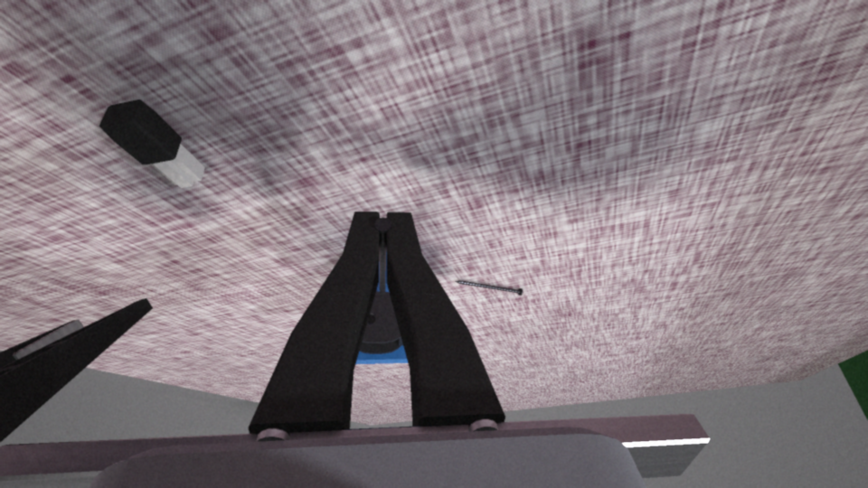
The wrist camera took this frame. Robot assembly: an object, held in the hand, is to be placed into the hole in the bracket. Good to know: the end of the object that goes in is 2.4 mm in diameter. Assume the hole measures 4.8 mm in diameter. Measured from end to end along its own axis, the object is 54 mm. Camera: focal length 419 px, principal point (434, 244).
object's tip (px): (382, 296)
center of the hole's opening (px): (369, 318)
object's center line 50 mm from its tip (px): (383, 230)
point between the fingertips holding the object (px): (383, 227)
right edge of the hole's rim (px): (375, 318)
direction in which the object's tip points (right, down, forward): [-0.11, 0.52, 0.85]
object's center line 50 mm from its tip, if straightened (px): (384, 234)
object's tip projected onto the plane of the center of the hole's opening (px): (381, 318)

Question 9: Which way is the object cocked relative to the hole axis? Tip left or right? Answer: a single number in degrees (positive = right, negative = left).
0.5

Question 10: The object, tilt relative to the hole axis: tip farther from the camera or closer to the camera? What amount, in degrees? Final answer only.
closer, 1.7°

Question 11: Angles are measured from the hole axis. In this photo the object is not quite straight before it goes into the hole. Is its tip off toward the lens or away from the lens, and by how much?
Toward the lens, 1.7°
